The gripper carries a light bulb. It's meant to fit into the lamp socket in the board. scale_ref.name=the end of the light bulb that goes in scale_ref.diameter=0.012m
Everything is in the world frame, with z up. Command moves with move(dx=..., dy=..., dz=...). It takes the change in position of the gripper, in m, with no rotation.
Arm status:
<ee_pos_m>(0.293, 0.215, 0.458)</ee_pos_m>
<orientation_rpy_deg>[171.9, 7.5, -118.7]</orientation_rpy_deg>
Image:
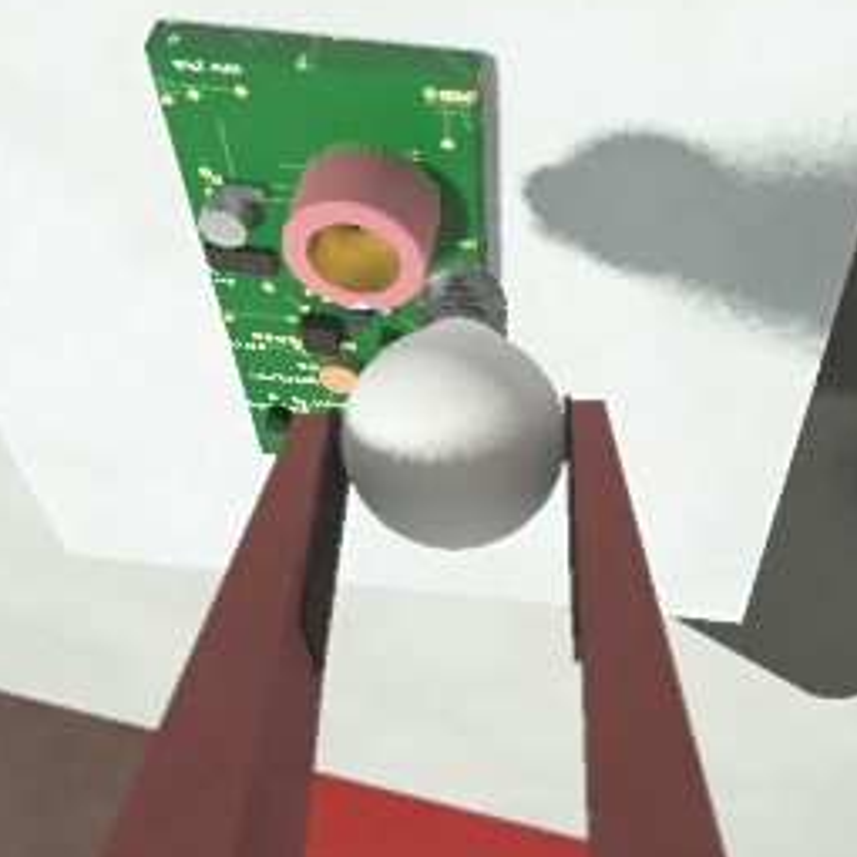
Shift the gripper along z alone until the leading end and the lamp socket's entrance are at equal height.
move(dx=0.000, dy=0.000, dz=-0.008)
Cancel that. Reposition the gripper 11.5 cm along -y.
move(dx=0.000, dy=-0.115, dz=0.000)
